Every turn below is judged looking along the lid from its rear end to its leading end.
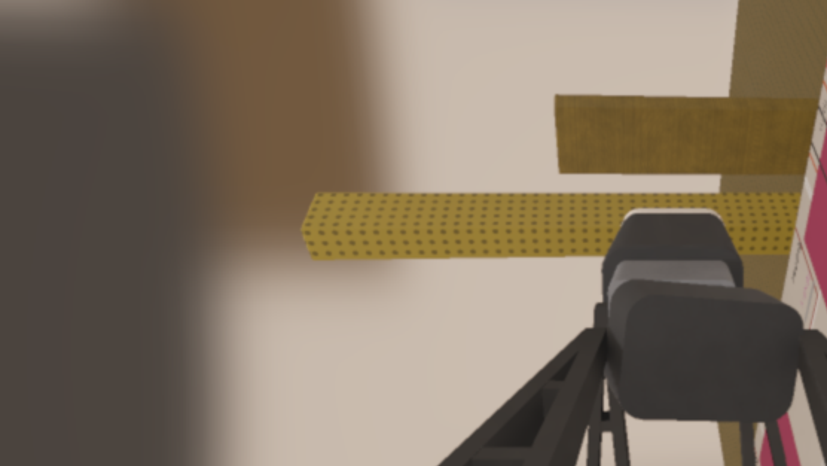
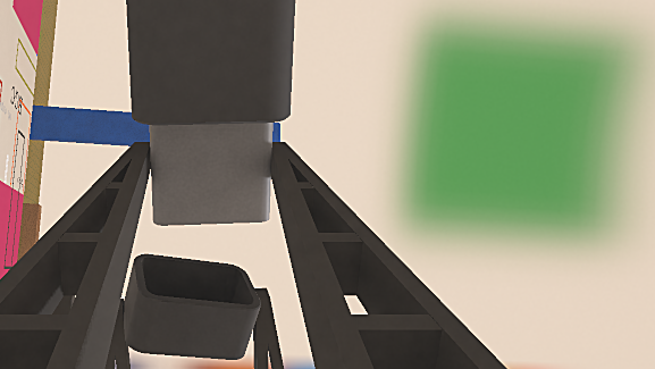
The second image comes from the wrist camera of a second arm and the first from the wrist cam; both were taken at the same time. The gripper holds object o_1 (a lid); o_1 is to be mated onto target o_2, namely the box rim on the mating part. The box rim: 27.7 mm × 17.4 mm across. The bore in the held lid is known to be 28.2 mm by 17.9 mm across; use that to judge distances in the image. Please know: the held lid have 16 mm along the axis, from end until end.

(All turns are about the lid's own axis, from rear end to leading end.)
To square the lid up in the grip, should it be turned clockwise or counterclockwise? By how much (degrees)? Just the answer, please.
Counterclockwise, 7°
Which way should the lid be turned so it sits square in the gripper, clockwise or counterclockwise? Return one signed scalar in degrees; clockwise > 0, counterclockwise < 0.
-7
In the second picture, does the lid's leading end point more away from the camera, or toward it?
Toward
